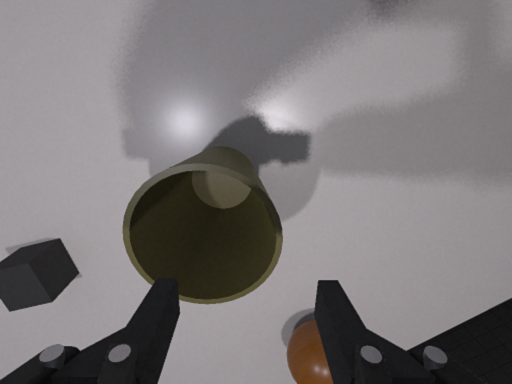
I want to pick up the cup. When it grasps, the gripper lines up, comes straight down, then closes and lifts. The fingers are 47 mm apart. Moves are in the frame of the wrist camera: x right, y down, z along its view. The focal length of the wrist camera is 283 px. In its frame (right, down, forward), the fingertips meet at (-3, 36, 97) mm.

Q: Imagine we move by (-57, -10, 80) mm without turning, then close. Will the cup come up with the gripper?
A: Yes.

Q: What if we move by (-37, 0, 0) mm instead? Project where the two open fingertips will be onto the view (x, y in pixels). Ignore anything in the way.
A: (69, 296) and (208, 297)

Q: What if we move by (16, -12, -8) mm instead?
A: (224, 267) and (372, 268)
